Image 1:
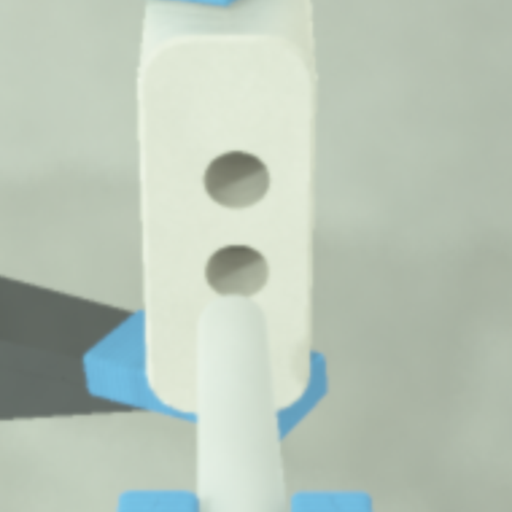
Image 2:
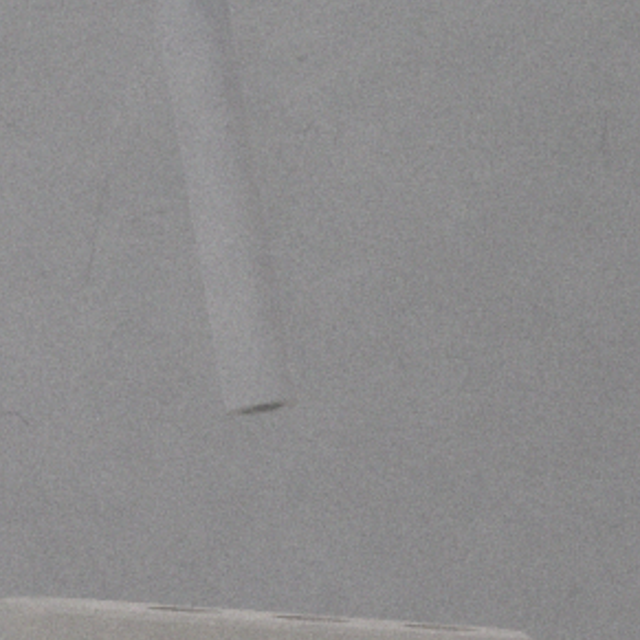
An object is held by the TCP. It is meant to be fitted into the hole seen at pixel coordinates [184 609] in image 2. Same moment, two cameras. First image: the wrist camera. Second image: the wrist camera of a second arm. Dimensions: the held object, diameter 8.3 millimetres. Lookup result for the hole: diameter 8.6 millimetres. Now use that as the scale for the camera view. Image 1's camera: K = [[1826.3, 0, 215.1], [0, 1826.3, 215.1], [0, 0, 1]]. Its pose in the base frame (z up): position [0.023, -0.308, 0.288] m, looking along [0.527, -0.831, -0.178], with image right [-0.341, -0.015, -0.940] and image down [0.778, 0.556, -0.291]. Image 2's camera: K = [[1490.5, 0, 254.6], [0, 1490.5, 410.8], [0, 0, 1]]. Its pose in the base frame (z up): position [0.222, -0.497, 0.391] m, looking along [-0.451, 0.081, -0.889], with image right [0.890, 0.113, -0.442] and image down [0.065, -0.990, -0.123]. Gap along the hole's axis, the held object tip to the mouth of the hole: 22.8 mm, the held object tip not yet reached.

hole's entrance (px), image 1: (236, 180)
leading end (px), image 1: (232, 327)
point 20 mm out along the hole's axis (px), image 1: (236, 263)
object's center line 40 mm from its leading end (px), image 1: (240, 469)
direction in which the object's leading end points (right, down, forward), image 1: [-0.01, -0.30, 0.96]
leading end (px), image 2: (263, 408)
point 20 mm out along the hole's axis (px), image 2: (197, 430)
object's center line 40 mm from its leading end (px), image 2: (203, 68)
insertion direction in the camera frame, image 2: [-0.06, 0.99, -0.09]
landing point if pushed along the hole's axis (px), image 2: (249, 614)
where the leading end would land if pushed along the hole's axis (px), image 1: (233, 228)
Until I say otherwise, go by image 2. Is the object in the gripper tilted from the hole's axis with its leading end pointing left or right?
right
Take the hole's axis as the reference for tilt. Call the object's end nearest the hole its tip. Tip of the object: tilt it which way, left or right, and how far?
13.5° to the left
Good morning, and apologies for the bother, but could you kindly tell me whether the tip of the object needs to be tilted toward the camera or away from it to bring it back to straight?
Away
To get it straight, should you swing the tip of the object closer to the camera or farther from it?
farther
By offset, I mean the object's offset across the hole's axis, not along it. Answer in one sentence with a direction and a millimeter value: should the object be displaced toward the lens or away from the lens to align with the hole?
It should be displaced 1.3 mm away from the lens.
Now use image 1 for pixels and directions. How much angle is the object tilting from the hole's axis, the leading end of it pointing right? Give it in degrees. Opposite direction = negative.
-1.3
